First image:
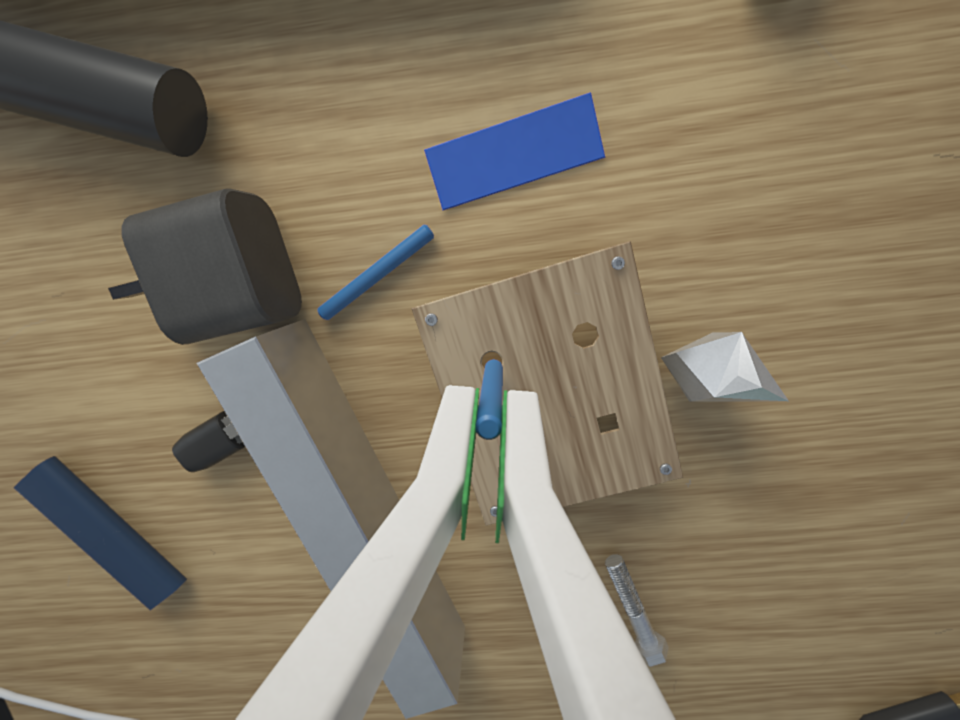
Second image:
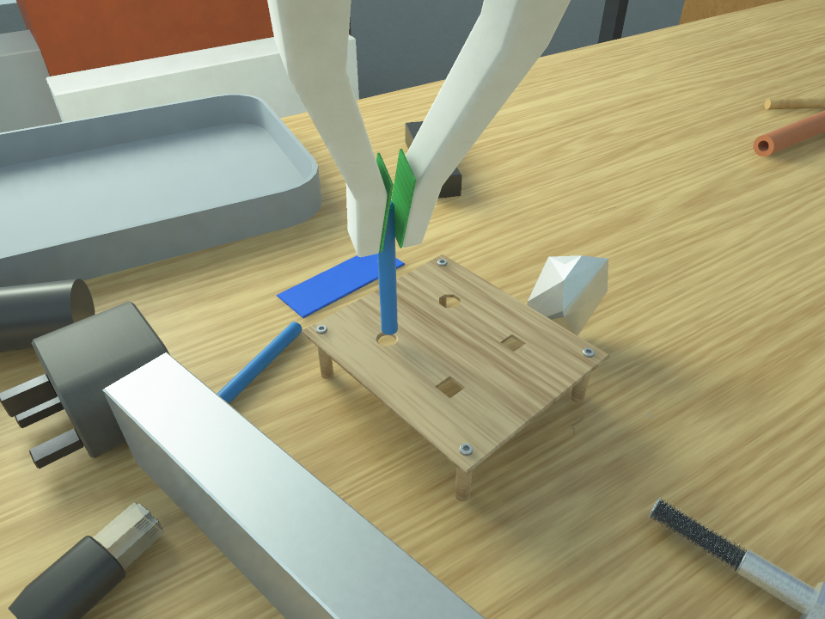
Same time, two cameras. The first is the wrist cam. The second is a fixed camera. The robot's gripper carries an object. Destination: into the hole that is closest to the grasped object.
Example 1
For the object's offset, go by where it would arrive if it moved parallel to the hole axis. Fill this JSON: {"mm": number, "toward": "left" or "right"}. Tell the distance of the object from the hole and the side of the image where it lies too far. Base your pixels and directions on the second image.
{"mm": 1.0, "toward": "right"}

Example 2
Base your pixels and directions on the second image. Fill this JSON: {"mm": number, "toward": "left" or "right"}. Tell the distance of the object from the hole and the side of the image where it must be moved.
{"mm": 1.0, "toward": "left"}
